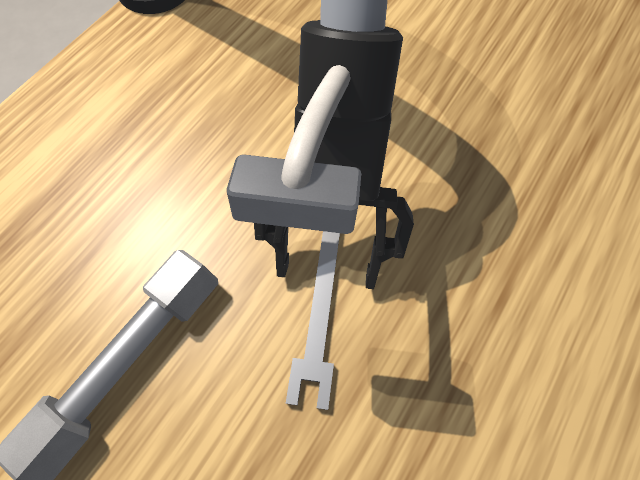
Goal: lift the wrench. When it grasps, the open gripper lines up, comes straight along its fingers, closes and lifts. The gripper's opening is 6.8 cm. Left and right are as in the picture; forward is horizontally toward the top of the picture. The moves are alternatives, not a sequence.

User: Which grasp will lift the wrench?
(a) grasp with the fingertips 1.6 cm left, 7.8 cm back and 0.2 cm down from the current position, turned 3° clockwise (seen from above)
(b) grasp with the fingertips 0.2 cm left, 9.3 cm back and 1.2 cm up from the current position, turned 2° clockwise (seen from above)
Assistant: (a)
